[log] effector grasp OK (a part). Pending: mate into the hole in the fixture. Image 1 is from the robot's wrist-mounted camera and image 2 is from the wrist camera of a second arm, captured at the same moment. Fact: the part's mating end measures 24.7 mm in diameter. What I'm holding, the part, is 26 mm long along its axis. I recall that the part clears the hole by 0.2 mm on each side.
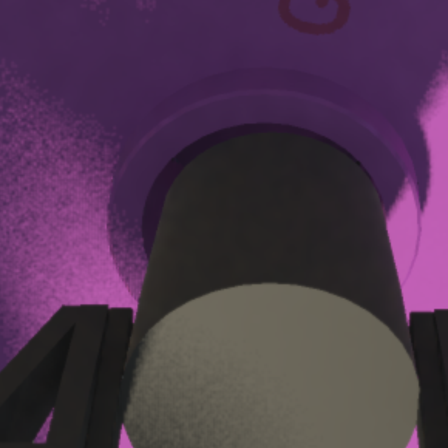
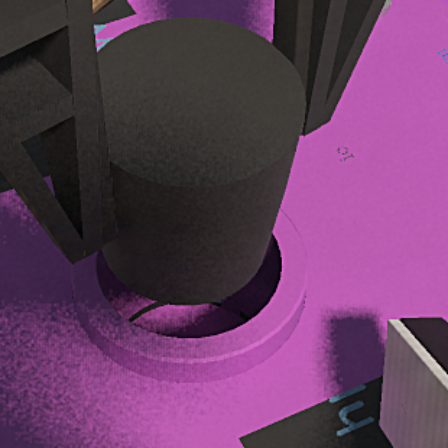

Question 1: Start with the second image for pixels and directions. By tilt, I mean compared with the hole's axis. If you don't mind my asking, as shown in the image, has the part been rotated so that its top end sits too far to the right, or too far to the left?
Its top end sits 2° too far to the right.
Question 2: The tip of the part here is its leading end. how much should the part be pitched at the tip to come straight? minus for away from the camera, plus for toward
+3°
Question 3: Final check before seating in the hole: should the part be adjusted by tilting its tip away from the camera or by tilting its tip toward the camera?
It should be adjusted by tilting its tip 3° toward the camera.
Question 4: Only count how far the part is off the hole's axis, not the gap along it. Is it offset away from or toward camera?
Away
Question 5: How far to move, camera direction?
2.3 mm toward the camera.
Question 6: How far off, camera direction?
2.3 mm too far from the camera.
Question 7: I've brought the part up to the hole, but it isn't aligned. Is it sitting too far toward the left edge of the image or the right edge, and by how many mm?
The left edge, 0.6 mm
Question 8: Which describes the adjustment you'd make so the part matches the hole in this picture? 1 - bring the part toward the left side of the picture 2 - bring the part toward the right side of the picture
2
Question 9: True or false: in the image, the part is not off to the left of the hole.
False
